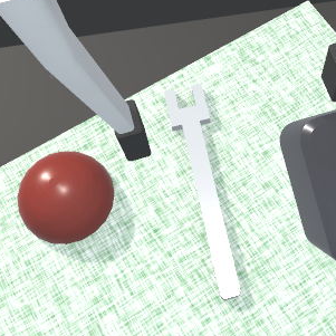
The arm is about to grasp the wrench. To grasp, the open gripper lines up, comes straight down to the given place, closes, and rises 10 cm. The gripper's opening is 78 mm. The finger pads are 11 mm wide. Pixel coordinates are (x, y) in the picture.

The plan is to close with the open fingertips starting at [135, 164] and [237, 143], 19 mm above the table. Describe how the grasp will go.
The fingers miss it, and close on air.
